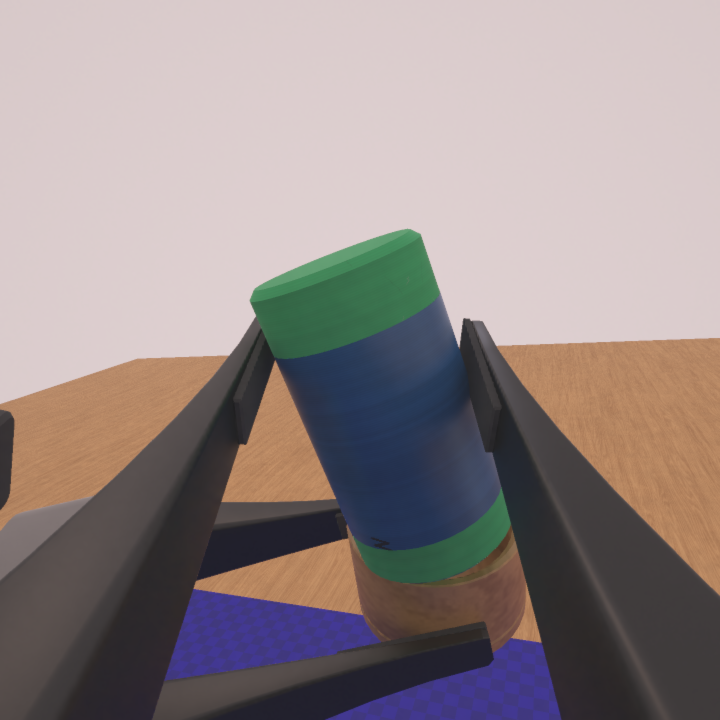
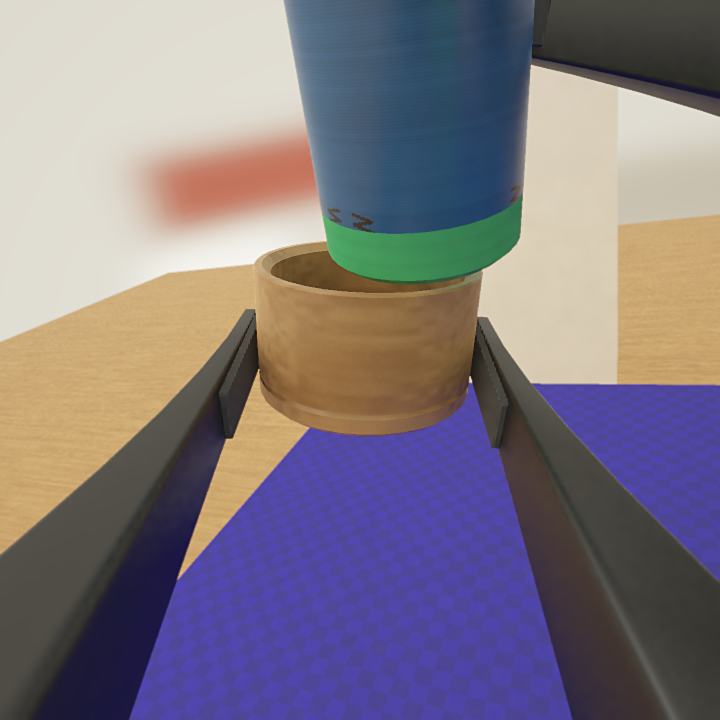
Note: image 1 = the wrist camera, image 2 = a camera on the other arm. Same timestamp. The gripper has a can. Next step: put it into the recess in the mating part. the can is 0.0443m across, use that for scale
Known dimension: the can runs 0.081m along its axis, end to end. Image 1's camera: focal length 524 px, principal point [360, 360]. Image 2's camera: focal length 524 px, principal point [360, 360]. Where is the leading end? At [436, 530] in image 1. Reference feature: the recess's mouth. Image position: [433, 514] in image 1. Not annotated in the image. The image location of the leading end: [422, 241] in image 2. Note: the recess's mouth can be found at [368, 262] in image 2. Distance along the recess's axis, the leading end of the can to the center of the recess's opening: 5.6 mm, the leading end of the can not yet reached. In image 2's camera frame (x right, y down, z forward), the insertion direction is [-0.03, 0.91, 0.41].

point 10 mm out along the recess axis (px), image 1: [431, 488]
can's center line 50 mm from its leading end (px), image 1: [375, 373]
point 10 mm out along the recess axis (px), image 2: [369, 220]
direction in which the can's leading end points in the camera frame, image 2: [0.13, 0.79, 0.60]
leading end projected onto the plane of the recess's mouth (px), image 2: [420, 265]
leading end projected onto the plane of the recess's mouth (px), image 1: [437, 545]
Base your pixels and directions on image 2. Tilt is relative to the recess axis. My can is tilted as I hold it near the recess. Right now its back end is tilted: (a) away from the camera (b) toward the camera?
b
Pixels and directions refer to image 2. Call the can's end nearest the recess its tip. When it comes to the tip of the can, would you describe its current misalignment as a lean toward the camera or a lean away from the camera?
Away
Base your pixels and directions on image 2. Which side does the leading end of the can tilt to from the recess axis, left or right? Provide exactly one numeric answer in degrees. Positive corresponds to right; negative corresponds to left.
8
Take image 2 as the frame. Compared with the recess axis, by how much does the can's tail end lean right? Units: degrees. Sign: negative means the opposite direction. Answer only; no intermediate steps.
-8
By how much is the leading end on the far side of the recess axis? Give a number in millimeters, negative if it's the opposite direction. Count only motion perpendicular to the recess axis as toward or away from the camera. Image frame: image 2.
-1
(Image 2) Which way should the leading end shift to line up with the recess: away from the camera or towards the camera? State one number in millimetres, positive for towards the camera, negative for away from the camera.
-1
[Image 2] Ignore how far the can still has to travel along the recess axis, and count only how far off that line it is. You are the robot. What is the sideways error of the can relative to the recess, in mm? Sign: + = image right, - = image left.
+13 mm
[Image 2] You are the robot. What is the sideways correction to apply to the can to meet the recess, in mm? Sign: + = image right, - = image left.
-13 mm
